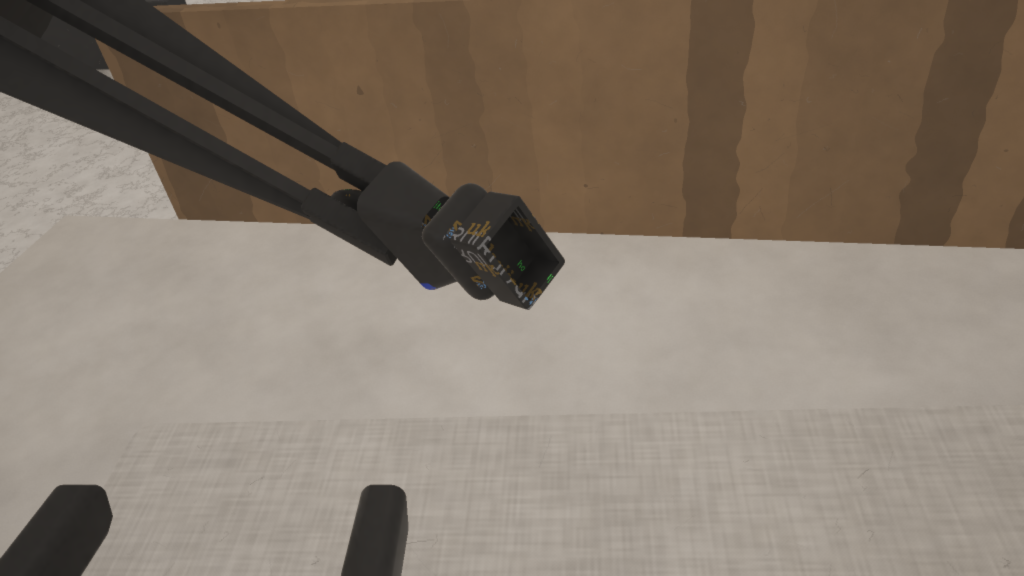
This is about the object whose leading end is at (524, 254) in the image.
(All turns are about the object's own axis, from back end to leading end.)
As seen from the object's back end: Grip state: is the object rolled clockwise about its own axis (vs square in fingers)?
no

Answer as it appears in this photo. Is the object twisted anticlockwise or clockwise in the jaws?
clockwise

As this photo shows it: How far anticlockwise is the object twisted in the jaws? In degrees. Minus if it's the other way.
-10.3

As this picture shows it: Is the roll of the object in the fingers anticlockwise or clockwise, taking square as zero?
clockwise
